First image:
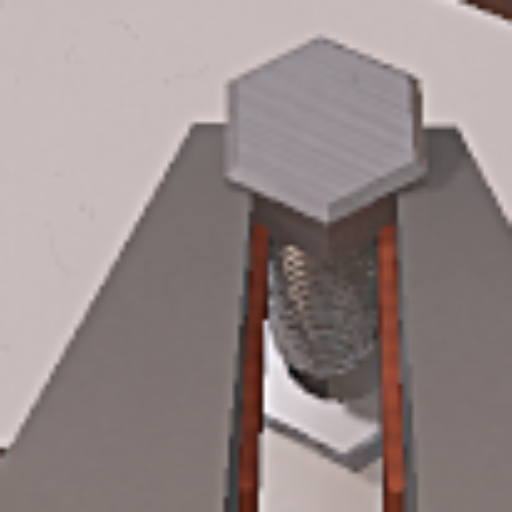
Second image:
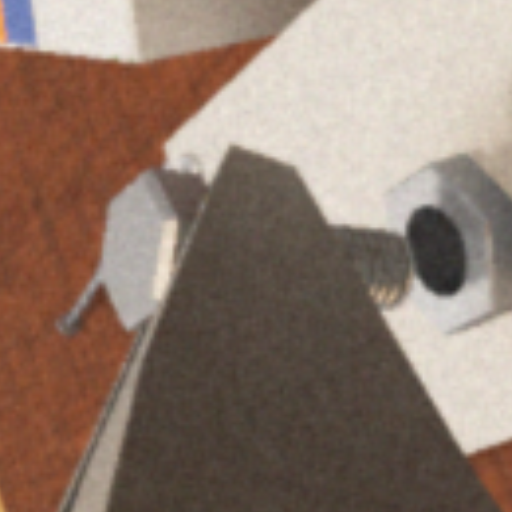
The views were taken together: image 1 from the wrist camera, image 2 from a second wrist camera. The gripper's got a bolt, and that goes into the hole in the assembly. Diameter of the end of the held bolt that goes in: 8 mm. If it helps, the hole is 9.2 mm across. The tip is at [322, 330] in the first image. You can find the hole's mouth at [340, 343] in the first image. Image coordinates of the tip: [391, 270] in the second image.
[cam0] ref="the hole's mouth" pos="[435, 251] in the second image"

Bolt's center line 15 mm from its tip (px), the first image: [323, 225]
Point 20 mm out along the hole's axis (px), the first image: [276, 263]
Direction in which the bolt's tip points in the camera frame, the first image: [0.04, 0.60, 0.80]
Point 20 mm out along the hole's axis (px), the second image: [264, 302]
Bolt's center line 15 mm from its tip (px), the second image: [256, 259]
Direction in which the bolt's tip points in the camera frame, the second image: [0.89, 0.11, 0.44]
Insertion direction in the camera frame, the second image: [0.87, -0.19, 0.46]
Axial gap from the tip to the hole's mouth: 5.8 mm
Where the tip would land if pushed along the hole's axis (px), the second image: [439, 256]
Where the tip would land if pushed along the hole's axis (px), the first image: [340, 351]

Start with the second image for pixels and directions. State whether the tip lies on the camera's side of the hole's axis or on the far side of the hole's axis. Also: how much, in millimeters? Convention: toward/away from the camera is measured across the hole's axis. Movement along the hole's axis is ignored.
0.4 mm to the camera's side

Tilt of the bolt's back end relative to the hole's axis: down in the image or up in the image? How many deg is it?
17° up

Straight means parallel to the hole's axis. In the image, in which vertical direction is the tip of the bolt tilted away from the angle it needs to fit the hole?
Down
